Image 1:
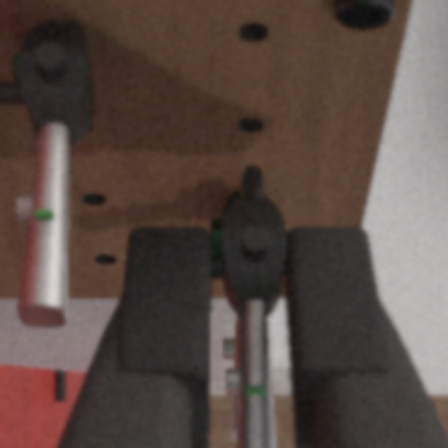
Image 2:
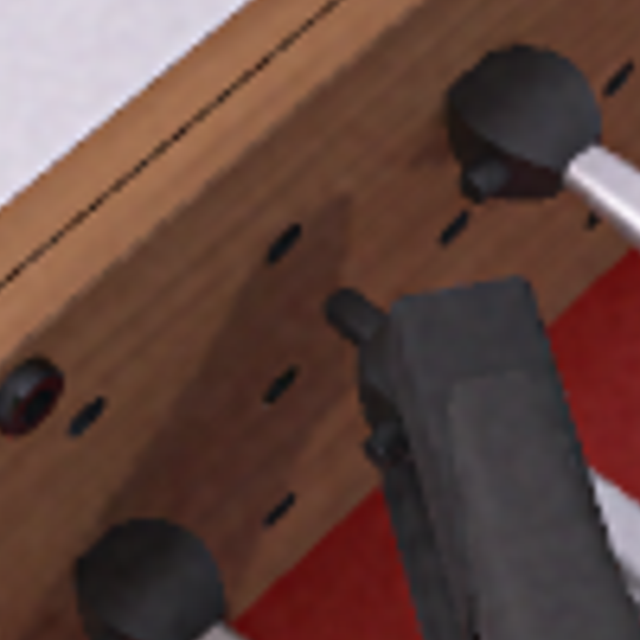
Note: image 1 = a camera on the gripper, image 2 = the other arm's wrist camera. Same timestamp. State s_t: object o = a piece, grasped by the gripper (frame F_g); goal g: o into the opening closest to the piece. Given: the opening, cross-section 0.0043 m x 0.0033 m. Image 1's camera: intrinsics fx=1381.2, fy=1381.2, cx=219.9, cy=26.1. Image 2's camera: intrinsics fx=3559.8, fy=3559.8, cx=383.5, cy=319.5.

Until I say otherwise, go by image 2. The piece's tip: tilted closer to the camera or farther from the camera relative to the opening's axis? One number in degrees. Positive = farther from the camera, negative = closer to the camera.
1.0
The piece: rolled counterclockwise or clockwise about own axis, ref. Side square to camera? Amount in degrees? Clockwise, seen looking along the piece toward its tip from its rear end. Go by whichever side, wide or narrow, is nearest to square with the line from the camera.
Hard to tell from this view: somewhere between 77.0° clockwise and 12.0° clockwise. A closer look or another angle would help.
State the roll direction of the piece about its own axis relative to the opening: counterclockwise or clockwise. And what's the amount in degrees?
Can't tell exactly from this view: probably between 4.0° clockwise and 28.0° counterclockwise. A closer look or another angle would help.
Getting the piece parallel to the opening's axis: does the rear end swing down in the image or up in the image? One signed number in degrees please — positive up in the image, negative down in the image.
2.3
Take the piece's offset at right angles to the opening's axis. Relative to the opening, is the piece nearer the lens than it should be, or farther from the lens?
Nearer
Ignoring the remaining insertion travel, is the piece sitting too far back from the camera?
No.
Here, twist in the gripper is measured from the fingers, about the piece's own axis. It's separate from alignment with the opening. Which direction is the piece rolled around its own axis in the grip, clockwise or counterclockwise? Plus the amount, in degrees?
Unclear from this view: somewhere between 25.0° clockwise and 7.0° counterclockwise. I'd look again from closer, or from another side.
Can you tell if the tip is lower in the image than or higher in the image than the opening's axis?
Lower
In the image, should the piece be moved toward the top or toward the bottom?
Top
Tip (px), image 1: (252, 170)
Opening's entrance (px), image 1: (249, 125)
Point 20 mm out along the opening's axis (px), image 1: (251, 274)
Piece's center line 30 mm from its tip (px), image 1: (255, 409)
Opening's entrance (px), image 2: (282, 245)
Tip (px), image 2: (333, 299)
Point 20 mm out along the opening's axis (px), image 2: (464, 383)
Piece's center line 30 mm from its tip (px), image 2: (603, 525)
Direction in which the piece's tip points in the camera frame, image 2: [-0.71, -0.60, 0.37]
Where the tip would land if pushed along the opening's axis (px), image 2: (272, 252)
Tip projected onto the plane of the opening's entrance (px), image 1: (252, 120)
